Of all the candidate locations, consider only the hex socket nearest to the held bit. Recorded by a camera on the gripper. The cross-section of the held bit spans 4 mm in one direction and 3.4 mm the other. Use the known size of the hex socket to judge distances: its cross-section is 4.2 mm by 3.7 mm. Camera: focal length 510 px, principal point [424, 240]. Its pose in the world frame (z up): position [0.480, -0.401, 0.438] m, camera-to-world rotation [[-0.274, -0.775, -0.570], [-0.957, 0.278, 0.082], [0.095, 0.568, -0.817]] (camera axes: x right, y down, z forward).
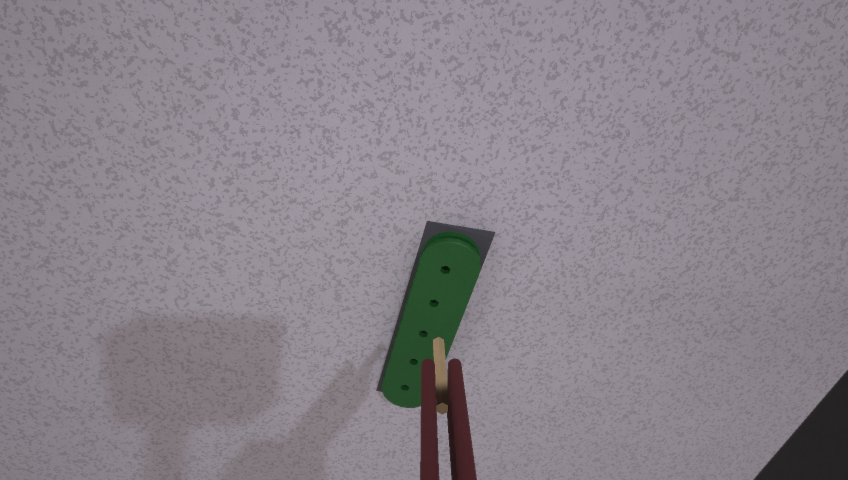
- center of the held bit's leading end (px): [438, 342]
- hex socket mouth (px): [445, 270]
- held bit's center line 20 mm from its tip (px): [440, 376]
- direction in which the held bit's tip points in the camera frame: [0.00, -0.29, 0.96]
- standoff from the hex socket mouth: 41.9 mm
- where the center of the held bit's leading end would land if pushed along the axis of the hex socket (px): [446, 266]
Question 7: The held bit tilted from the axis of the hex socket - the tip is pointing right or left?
left
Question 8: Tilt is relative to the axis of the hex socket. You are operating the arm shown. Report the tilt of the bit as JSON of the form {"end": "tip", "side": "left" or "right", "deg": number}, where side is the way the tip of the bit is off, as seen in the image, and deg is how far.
{"end": "tip", "side": "left", "deg": 4}
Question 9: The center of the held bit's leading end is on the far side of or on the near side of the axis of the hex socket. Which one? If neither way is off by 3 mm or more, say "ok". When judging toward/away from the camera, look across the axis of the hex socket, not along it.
ok
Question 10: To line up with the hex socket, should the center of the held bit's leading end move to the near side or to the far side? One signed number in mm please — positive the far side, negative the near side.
1.6
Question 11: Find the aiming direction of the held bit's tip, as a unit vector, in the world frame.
[-0.32, 0.00, -0.95]
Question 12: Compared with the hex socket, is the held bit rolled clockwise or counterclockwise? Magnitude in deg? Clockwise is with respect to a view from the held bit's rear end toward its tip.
Unclear from this view: somewhere between 6° clockwise and 22° counterclockwise. A closer look or another angle would help.
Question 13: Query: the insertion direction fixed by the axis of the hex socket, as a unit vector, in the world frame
[-0.10, -0.17, -0.98]
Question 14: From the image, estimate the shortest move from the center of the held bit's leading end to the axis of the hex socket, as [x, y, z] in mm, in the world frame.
[-1.5, 0.7, 0.0]
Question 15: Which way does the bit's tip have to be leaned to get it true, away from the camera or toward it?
Toward
